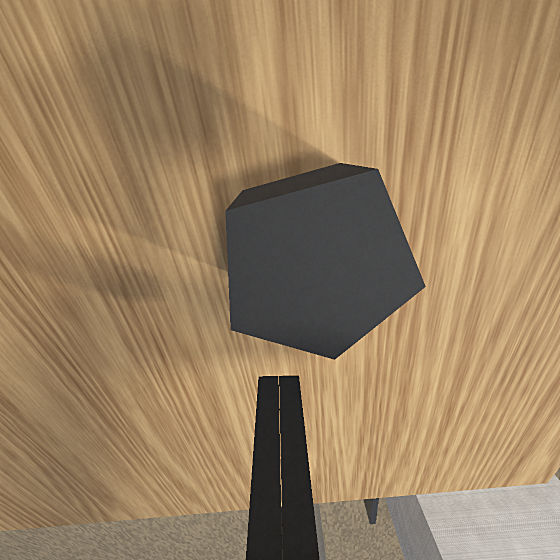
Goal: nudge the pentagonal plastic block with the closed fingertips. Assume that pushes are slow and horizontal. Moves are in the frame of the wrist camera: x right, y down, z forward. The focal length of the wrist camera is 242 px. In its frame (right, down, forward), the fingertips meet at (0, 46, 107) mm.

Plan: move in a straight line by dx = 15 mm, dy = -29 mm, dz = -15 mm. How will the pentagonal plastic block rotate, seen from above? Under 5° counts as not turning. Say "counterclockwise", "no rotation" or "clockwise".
counterclockwise

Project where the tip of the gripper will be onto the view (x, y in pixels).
(319, 323)

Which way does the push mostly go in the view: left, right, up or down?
up

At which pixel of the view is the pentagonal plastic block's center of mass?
(310, 257)

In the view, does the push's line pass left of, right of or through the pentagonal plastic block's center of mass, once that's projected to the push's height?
Right of it
